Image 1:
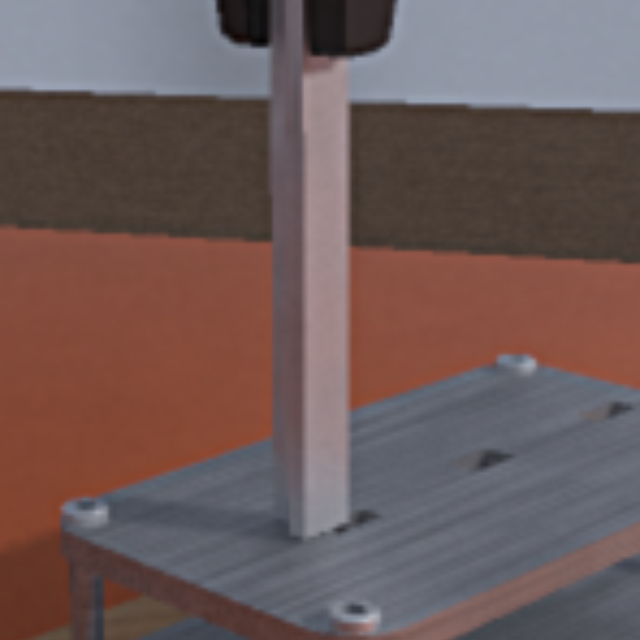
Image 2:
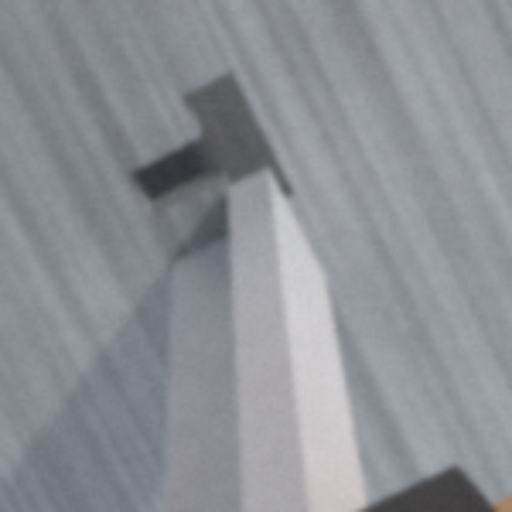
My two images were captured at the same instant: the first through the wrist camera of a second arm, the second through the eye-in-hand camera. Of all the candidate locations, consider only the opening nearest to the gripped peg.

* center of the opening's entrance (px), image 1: [336, 515]
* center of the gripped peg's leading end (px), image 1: [303, 525]
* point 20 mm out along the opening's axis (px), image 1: [338, 386]
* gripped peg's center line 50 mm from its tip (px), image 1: [302, 187]
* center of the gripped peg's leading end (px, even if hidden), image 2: [239, 249]
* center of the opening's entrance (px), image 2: [200, 164]
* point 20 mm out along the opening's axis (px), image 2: [206, 233]
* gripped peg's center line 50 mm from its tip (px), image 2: [254, 502]
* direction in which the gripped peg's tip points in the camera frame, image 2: [0.05, -0.31, 0.95]
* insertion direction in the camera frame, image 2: [0.03, -0.30, 0.95]
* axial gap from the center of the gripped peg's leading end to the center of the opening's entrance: 0.0002 m
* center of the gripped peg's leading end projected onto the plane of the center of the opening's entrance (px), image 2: [238, 249]
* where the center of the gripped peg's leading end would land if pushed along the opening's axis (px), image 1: [303, 527]
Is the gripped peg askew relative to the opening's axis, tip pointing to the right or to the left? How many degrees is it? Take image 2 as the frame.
right, 1.1°
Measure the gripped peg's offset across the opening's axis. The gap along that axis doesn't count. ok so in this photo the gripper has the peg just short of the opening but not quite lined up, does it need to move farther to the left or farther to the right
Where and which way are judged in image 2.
farther to the left
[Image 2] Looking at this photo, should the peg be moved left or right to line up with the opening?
It should be moved left.
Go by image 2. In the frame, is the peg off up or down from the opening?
down
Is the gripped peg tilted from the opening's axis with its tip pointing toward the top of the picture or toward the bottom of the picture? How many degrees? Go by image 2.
up, 0.6°
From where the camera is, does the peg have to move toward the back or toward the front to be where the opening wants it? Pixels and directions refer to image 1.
back
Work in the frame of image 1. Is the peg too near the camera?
Yes
